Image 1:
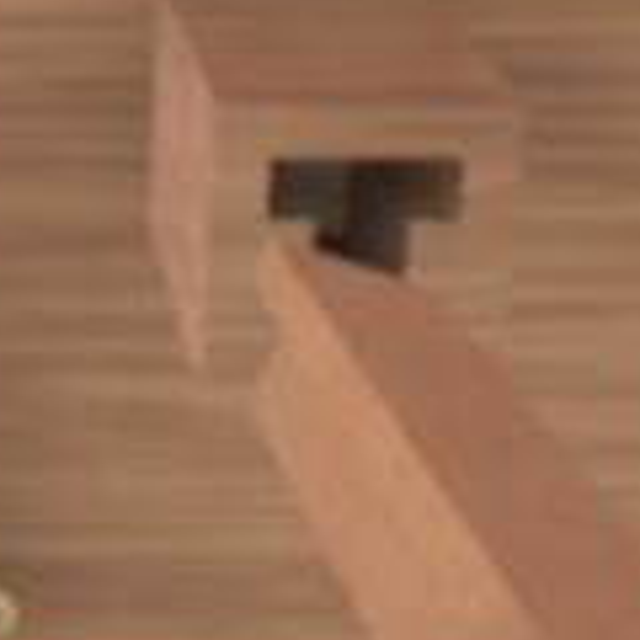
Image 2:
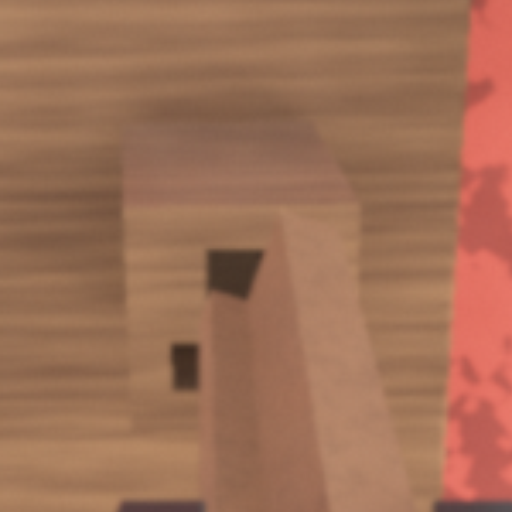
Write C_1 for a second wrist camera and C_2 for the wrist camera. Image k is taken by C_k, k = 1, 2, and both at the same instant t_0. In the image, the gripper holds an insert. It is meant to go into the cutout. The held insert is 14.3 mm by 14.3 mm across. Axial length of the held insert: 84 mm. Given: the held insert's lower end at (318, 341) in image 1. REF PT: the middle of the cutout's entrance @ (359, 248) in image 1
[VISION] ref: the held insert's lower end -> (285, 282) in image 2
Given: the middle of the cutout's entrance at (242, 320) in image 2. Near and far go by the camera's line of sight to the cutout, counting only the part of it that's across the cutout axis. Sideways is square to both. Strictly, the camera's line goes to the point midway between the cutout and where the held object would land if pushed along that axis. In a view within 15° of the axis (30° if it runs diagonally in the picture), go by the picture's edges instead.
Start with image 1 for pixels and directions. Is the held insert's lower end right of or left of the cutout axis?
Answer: left
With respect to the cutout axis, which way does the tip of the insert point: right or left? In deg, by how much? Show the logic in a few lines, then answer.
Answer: Tip at (318, 341)
50 mm back along its center line: (490, 607)
If it were straight, that would be at (447, 622)
The difference has a component of 45.2 px right
At about 16.15 px/mm, that's 45.2 / 16.15 = 2.8 mm
Its back end leans asin(2.8 / 50) = 3° that way, so its tip points left
Answer: left, 3°
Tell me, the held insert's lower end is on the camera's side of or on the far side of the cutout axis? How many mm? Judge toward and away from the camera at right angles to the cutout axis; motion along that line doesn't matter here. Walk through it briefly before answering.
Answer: Image 1: tip at (318, 341), cutout at (359, 248)
Image 2: tip at (285, 282), cutout at (242, 320)
Let g be the gap along the axis, d the offset away from image 1's camera, and s the offset to the right in image 1
s ≈ -6.4 mm
In image 1 it looks 5.2 mm out along the axis: 0.37 g + 0.93 d + 0.04 s = 5.2
In image 2 it looks -2.7 mm out along the axis: 0.31 g - 0.92 d + 0.25 s = -2.7
Solving: g = 6.4 mm, d = 3.3 mm
Answer: far side, 3.3 mm
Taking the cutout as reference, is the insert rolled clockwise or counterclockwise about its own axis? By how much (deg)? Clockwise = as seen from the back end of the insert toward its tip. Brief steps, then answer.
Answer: Across its tip, its midline runs from (285, 417) to (352, 263)
Matched to the cutout, that would run from (312, 422) to (324, 259)
So it's rolled about 19° clockwise
Answer: clockwise, 19°
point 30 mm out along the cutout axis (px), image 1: (433, 381)
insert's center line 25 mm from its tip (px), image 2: (298, 366)
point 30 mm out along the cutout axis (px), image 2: (267, 418)
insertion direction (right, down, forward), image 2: [-0.08, -0.45, 0.89]
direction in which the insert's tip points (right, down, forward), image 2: [-0.03, -0.47, 0.88]
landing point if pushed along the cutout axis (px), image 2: (279, 266)
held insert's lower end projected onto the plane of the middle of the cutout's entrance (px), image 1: (306, 314)
